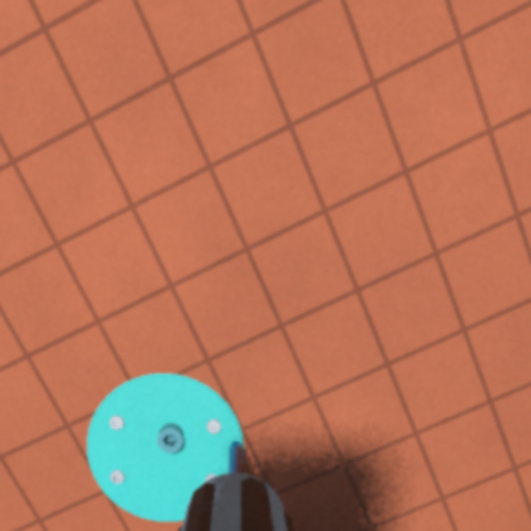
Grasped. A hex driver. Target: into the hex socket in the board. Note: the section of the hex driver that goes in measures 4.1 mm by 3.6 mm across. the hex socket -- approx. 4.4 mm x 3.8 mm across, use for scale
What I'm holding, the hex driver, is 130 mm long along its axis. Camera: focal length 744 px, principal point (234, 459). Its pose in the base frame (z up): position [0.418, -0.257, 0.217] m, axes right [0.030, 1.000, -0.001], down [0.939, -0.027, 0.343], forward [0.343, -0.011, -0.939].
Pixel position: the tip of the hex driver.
(235, 446)
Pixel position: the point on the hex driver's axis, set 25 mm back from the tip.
(235, 463)
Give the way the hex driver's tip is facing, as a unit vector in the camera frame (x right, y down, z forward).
[0.00, -0.21, 0.98]
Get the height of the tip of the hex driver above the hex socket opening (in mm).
0.4
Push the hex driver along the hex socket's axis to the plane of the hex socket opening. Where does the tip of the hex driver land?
(235, 445)
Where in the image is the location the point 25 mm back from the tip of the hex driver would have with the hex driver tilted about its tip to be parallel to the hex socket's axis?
(235, 474)
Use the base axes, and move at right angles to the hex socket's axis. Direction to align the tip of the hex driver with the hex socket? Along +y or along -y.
-y
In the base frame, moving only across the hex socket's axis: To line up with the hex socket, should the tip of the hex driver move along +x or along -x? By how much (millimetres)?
2.4 mm -x
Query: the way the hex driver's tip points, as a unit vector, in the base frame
[0.14, 0.00, -0.99]
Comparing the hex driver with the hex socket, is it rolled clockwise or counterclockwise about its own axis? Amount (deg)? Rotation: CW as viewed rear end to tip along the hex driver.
Can't tell exactly from this view: somewhere between 8° clockwise and 27° counterclockwise. A closer look or another angle would help.
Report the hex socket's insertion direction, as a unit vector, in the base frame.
[0.00, 0.00, -1.00]
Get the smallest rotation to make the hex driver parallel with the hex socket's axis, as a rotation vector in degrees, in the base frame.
[0, 8, 0]
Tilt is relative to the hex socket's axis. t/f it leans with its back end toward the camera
true
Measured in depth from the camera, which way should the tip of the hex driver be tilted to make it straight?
Toward the camera
